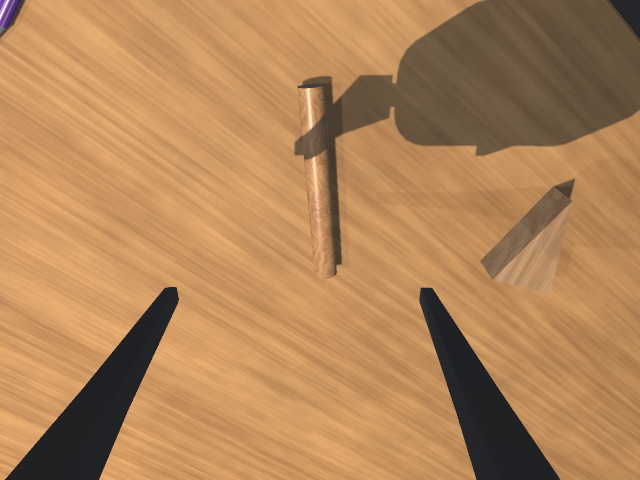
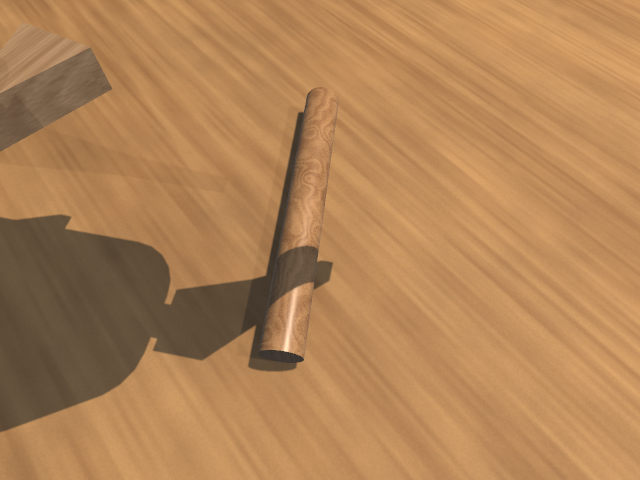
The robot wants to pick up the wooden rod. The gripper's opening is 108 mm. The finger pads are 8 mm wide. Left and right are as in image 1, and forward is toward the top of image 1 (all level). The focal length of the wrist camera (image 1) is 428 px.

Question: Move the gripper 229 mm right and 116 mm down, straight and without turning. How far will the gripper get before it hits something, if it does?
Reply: About 247 mm
